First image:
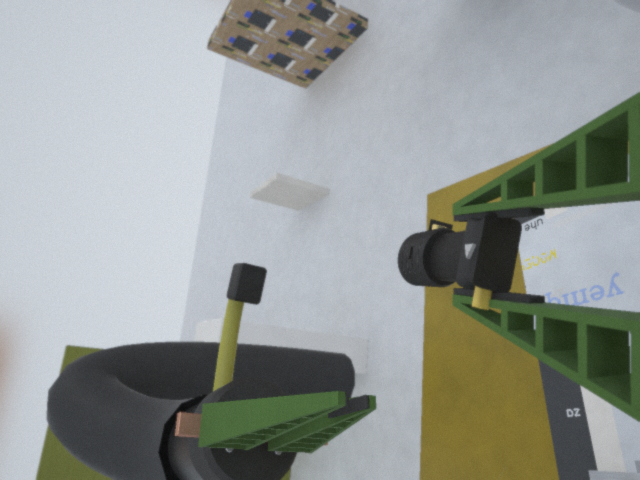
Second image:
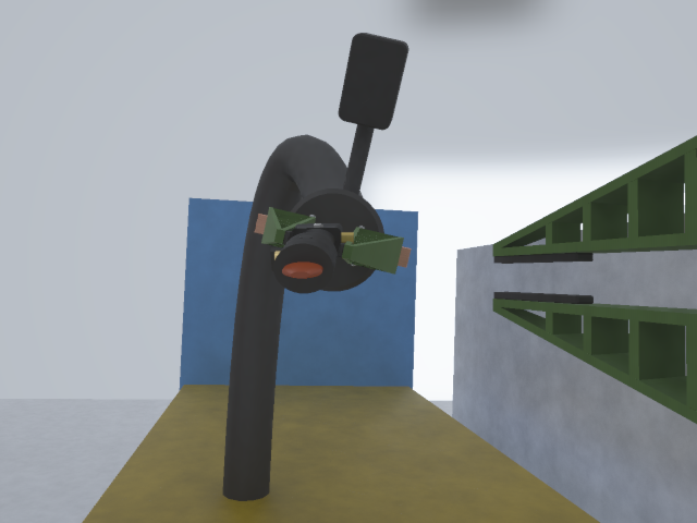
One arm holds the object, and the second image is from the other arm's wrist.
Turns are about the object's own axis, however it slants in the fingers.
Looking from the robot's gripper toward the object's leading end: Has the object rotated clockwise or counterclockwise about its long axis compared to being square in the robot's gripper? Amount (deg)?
13° clockwise

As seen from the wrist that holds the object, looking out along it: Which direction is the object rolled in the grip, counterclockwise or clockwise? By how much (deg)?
13° clockwise

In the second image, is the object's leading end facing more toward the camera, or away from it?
Toward
